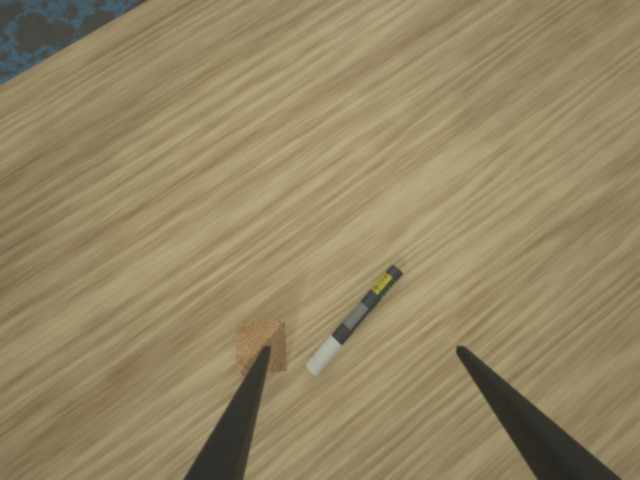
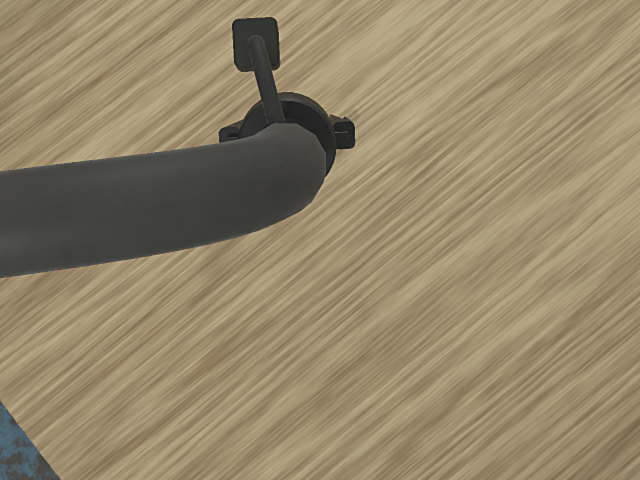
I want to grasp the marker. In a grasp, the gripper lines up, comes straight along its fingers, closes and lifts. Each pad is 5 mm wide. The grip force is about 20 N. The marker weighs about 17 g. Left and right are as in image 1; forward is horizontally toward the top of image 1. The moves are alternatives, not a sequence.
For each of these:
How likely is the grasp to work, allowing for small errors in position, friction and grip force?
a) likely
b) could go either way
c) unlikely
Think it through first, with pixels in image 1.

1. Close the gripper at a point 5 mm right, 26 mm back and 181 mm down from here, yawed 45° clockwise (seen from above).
Open fingertips: (314, 308) and (369, 364)
Their height above the table: 10 mm
Way in: clear.
The fingers overlap it by 8 mm from their tips.
Width at the pads: 15 mm
Once gripped, the pads press on it about 5° from head-on.
Weight: about 17 g
Center of mass: (355, 318)
The pads can hold that.
Answer: a

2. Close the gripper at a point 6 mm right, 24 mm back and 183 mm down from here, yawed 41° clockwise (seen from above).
Open fingertips: (312, 308) and (370, 359)
Their height above the table: 8 mm
Way in: clear.
The fingers overlap it by 10 mm from their tips.
Width at the pads: 15 mm
Once gripped, the pads press on it head-on.
Weight: about 17 g
Center of mass: (355, 318)
The pads can hold that.
Answer: a

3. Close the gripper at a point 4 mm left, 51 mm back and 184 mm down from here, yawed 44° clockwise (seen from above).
Open fingertips: (305, 333) and (360, 388)
Their height above the table: 7 mm
Way in: clear.
The fingers overlap it by 11 mm from their tips.
Width at the pads: 16 mm
Once gripped, the pads press on it about 5° from head-on.
Weight: about 17 g
Center of mass: (355, 318)
The pads can hold that.
Answer: a
